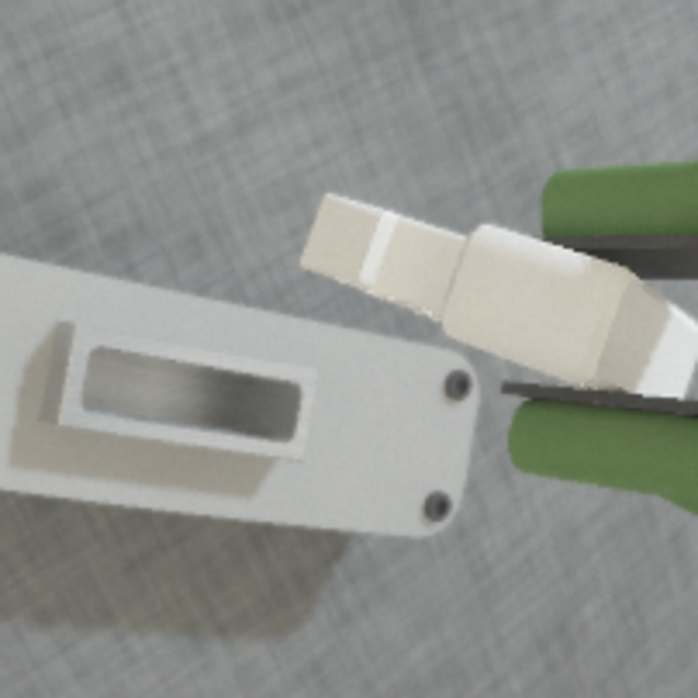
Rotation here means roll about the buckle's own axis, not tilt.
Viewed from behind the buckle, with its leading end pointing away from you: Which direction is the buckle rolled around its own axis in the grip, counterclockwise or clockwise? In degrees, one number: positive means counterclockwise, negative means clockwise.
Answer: -2
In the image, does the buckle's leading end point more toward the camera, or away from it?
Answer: away
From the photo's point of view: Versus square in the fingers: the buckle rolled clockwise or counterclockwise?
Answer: clockwise
